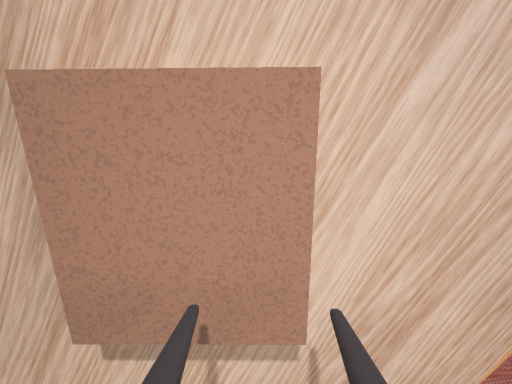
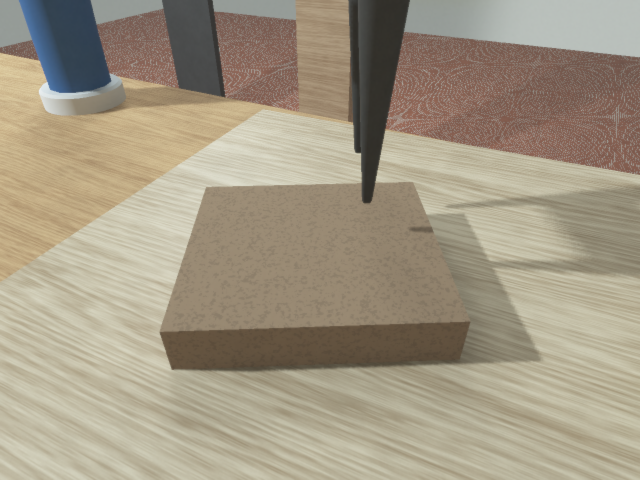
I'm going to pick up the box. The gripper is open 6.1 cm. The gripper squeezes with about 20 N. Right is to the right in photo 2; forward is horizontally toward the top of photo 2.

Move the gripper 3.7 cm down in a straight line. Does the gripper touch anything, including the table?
Yes.
